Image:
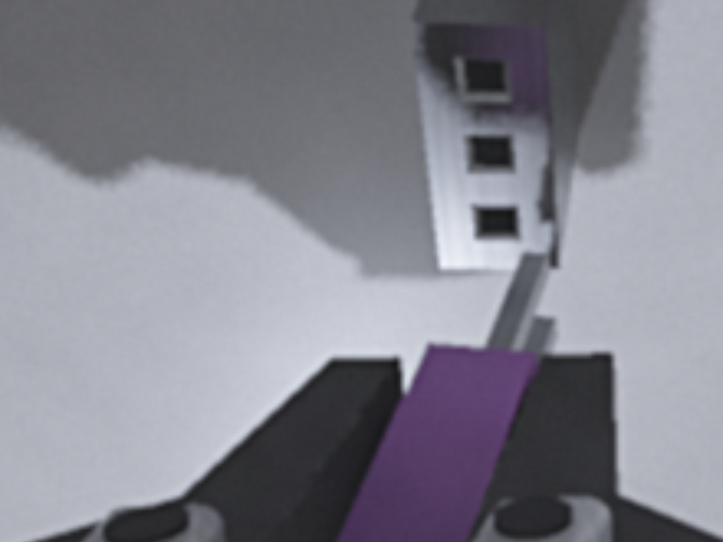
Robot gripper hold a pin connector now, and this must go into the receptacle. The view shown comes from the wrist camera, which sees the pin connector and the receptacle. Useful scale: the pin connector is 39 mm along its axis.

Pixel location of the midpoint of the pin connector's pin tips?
(544, 325)

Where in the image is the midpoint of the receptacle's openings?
(490, 154)

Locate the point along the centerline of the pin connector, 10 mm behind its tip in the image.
(517, 402)

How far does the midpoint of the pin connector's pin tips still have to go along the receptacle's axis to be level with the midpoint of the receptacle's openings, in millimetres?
2.9 mm

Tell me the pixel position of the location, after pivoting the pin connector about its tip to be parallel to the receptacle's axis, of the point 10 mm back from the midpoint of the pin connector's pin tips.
(533, 403)

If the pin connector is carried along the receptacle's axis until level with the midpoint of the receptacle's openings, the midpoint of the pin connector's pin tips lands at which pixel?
(548, 304)

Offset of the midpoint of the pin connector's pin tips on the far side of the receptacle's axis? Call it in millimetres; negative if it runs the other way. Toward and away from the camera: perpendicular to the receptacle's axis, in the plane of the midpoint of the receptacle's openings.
17.0

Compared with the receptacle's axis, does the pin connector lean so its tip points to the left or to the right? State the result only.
Right

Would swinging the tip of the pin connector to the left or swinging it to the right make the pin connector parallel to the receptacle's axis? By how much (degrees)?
8° left

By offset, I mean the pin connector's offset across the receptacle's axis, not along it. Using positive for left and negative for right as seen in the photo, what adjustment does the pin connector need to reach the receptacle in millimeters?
+7.7 mm

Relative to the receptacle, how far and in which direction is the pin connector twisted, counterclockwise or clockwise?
It's twisted 3° counterclockwise.

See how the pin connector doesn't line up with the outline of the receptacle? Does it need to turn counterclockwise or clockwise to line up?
clockwise

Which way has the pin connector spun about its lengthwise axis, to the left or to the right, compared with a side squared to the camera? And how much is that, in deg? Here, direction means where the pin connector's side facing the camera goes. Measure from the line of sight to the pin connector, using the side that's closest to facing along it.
20° left
